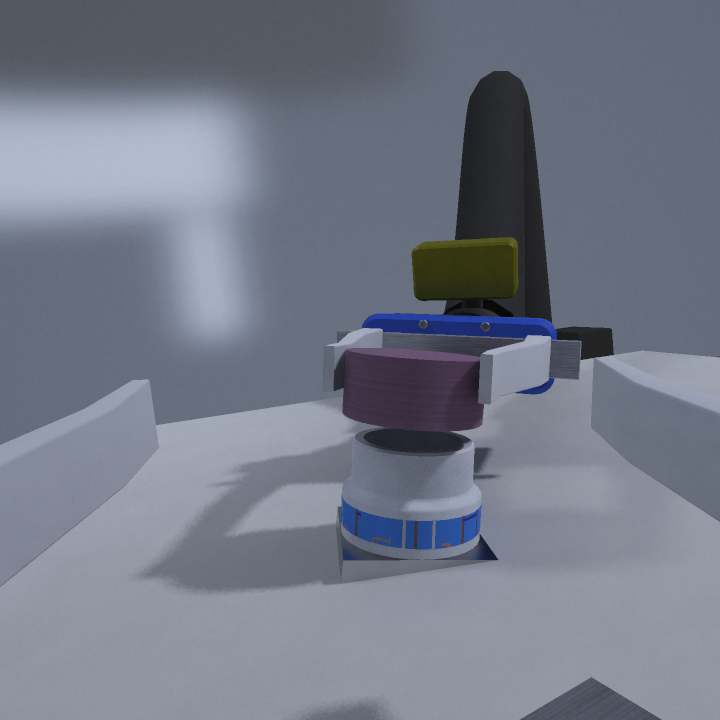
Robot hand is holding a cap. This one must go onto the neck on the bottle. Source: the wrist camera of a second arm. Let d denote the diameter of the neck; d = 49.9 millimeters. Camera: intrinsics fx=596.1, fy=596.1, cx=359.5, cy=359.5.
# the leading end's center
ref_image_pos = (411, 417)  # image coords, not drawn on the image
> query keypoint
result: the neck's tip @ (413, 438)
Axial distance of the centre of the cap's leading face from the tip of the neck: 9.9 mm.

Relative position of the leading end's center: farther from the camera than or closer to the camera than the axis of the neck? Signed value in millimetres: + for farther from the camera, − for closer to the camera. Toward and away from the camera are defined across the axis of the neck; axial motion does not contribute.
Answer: -5.0
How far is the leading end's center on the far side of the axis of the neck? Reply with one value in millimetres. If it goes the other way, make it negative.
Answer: -5.0
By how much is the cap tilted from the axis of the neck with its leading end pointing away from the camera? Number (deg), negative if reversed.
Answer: -0.8
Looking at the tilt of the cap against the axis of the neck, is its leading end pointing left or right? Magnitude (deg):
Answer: 1.9° left
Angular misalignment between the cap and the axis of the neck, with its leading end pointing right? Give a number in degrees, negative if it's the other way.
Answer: -1.9
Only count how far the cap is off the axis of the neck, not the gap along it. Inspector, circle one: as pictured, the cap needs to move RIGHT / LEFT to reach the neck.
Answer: Right
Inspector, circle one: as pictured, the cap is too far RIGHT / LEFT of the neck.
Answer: Left
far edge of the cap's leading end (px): (412, 406)
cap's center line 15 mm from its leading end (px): (414, 379)
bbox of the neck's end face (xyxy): [355, 426, 471, 453]
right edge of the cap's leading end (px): (482, 422)
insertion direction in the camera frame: [-0.03, 1.00, 0.09]
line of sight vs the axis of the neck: 77.4°
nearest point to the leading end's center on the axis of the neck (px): (414, 414)
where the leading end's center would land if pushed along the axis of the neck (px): (410, 441)
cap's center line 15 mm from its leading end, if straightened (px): (413, 379)
